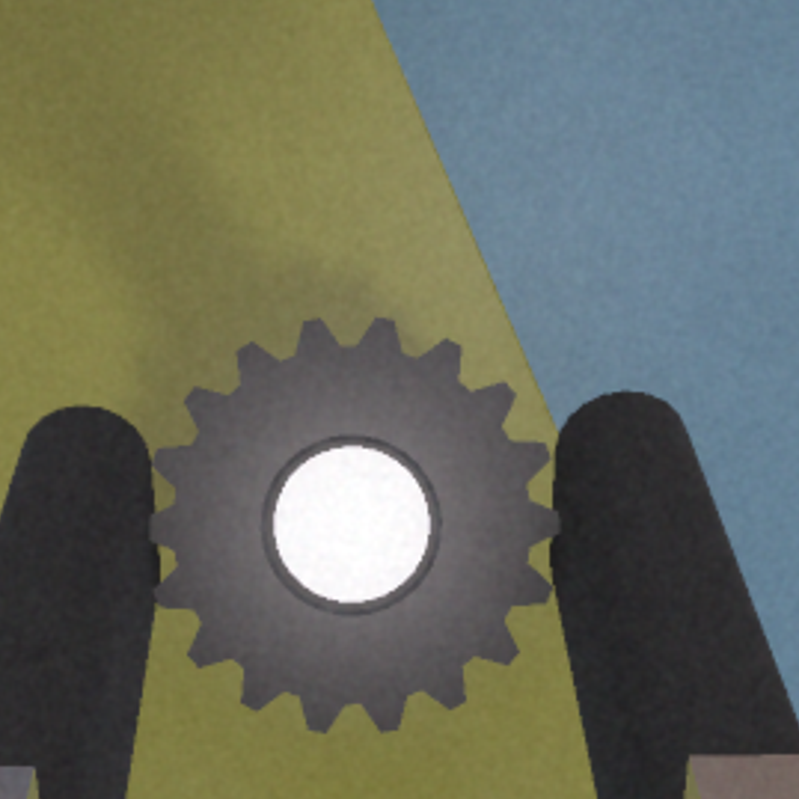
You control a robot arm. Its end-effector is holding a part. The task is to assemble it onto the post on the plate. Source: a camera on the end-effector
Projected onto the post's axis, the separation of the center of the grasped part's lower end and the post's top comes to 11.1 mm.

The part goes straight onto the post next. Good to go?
Yes. It's lined up and straight, so slide it straight on.
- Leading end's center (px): (351, 525)
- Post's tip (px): (351, 524)
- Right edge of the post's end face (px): (429, 524)
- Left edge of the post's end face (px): (274, 524)
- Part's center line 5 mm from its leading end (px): (351, 525)
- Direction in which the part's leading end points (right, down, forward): [0.05, -0.01, 1.00]
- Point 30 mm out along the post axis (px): (351, 524)
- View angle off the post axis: 0°
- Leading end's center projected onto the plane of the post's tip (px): (351, 525)
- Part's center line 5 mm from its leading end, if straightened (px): (351, 525)
